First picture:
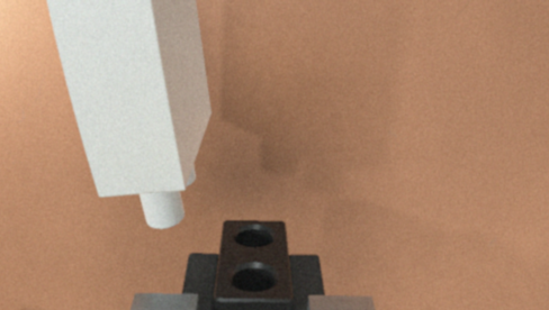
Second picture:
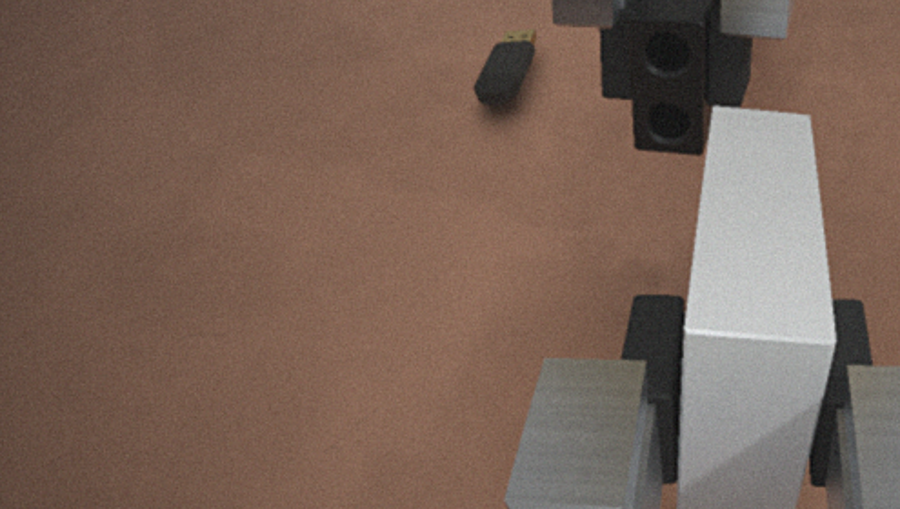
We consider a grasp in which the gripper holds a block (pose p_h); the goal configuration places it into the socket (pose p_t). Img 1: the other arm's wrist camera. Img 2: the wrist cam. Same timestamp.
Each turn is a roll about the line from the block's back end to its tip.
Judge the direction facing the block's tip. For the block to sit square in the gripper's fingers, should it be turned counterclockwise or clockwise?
clockwise
